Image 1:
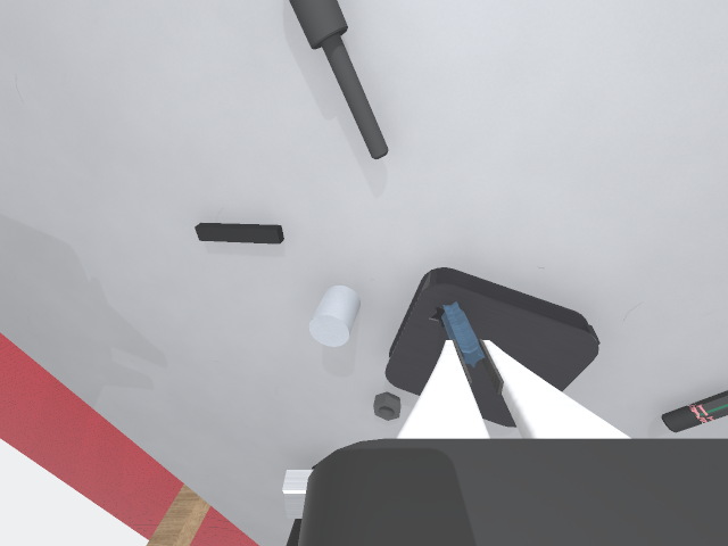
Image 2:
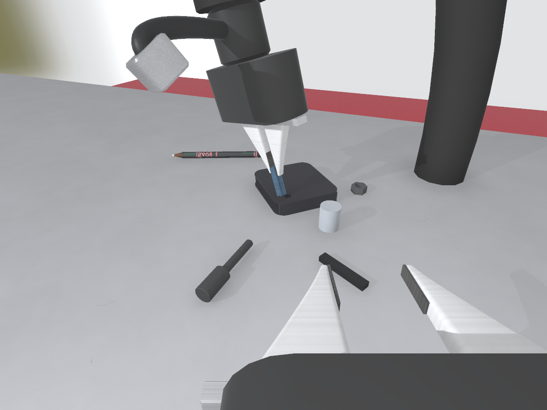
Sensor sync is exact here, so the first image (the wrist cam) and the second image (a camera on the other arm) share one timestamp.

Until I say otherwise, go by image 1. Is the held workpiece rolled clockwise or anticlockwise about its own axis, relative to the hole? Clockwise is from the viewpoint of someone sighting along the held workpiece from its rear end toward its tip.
anticlockwise
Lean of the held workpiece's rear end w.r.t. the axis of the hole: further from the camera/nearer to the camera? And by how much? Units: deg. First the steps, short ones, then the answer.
Tip at (451, 310)
30 mm back along its center line: (469, 351)
If it were straight, that would be at (450, 358)
The difference has a component of 6.4 px nearer to the camera
At about 1.89 px/mm, that's 6.4 / 1.89 = 3.4 mm
Its rear end leans asin(3.4 / 30) = 7° that way, so its tip points further from the camera
=> nearer, 7°
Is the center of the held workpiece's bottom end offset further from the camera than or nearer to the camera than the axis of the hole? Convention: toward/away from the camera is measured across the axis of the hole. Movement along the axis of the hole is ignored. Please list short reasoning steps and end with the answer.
Image 1: tip at (451, 310), hole at (443, 316)
Image 2: tip at (281, 194), hole at (287, 195)
Let g be the gap along the axis, d the offset away from image 1's camera, and s the offset to the right in image 1
s ≈ 3.3 mm
In image 1 it looks -3.0 mm out along the axis: 0.63 g + 0.77 d - 0.01 s = -3.0
In image 2 it looks -5.6 mm across the axis (right is positive): 0.7 d - 0.71 s = -5.6
Solving: g = 1.0 mm, d = -4.7 mm
=> nearer
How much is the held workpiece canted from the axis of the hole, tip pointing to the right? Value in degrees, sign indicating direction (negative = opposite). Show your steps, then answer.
Tip at (451, 310)
30 mm back along its center line: (469, 351)
If it were straight, that would be at (450, 358)
The difference has a component of 18.2 px to the right
At about 2.72 px/mm, that's 18.2 / 2.72 = 6.7 mm
Its rear end leans asin(6.7 / 30) = 13° that way, so its tip points to the left
=> -13
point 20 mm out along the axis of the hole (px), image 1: (442, 346)
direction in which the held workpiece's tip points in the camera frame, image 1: [0.00, -0.43, 0.90]
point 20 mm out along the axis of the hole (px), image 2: (287, 179)
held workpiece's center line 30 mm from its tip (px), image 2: (275, 169)
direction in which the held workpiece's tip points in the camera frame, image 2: [0.24, 0.86, 0.45]
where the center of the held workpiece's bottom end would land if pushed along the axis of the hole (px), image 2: (281, 195)
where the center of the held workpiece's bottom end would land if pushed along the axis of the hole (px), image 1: (451, 308)
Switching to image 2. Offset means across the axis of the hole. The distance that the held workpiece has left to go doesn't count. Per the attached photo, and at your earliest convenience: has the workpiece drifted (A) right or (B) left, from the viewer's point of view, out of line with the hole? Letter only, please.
B
